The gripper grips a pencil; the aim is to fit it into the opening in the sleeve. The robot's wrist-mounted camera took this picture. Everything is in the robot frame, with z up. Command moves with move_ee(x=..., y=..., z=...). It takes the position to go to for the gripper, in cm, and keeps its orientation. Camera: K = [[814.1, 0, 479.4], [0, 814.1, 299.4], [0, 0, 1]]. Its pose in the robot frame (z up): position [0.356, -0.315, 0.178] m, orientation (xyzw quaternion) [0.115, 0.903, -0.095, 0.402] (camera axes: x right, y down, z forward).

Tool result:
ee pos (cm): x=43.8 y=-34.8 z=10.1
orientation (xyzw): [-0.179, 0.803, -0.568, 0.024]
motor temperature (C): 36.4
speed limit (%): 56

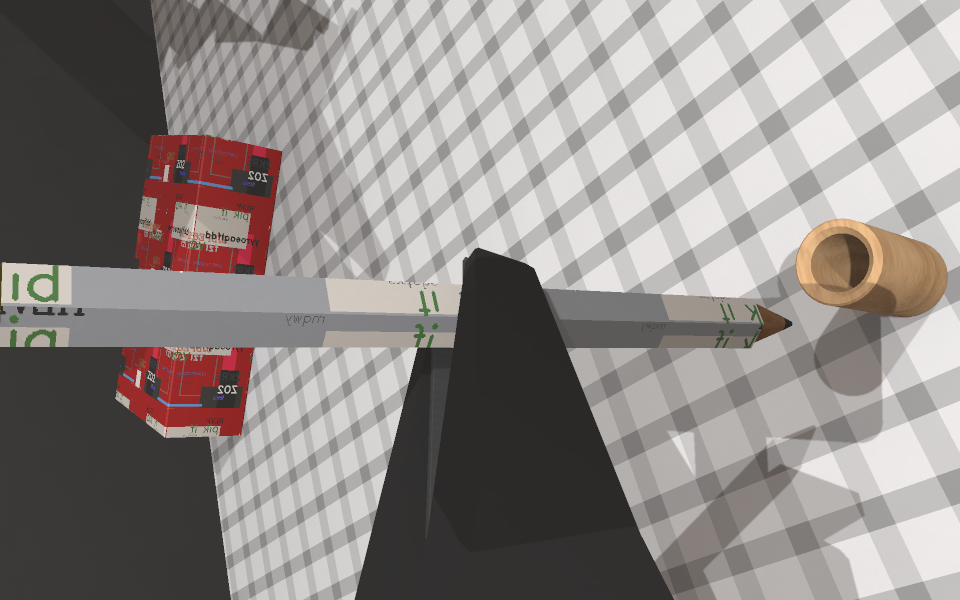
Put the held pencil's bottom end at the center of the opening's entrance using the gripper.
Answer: move_ee(x=43.0, y=-35.8, z=9.5)
